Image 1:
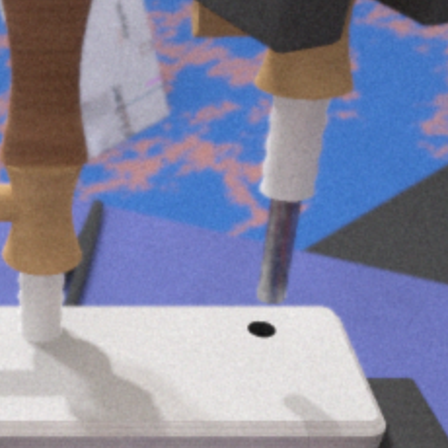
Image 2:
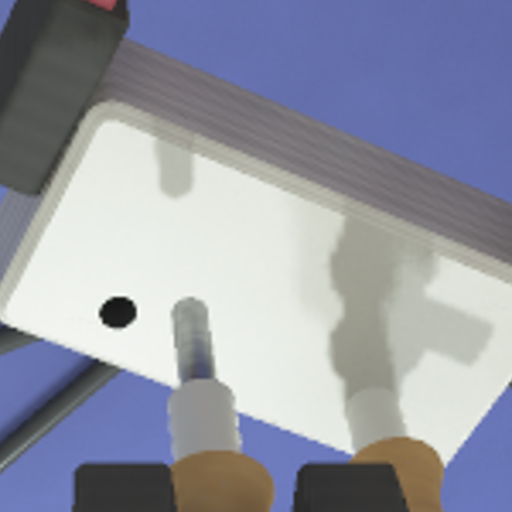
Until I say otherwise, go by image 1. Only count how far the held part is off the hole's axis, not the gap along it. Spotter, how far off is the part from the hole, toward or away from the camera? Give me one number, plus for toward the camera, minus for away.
+10 mm
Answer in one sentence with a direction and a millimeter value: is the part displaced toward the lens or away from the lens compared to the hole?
It is displaced 10 mm toward the lens.
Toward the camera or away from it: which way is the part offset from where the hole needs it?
Toward
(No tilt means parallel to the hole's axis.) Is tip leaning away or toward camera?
toward
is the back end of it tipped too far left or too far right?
left
